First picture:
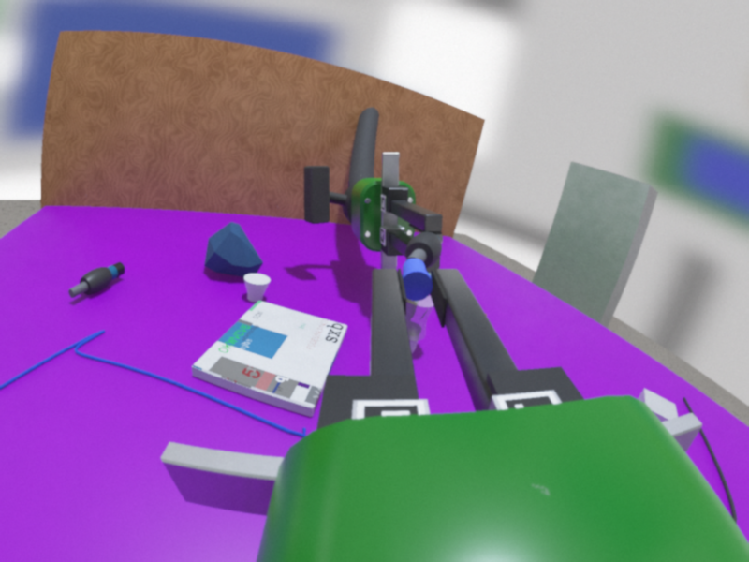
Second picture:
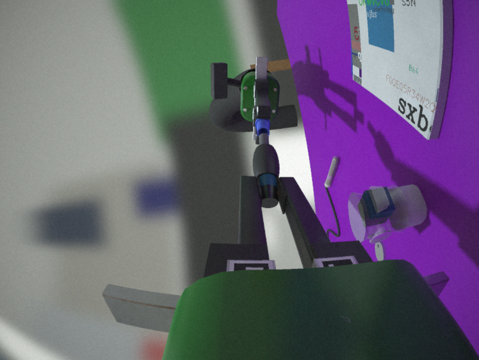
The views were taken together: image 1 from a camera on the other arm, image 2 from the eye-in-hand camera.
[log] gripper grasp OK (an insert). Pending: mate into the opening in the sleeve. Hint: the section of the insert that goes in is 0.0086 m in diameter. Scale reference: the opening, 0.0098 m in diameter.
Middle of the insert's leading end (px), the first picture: (412, 263)
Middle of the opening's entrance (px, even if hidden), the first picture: (413, 269)
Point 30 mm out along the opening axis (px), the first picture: (410, 252)
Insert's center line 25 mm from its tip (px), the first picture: (421, 253)
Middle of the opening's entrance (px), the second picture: (263, 132)
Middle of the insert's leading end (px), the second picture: (263, 136)
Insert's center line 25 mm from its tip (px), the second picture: (265, 156)
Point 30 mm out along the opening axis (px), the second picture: (264, 147)
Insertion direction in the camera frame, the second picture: [0.06, -0.58, 0.81]
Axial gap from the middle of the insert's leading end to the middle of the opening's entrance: 9 mm
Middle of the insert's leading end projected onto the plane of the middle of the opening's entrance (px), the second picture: (263, 132)
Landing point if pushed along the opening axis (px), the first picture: (413, 269)
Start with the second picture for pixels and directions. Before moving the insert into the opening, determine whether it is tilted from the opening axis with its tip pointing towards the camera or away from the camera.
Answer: Towards
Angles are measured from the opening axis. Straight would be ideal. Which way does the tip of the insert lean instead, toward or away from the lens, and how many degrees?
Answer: Toward the lens, 16°
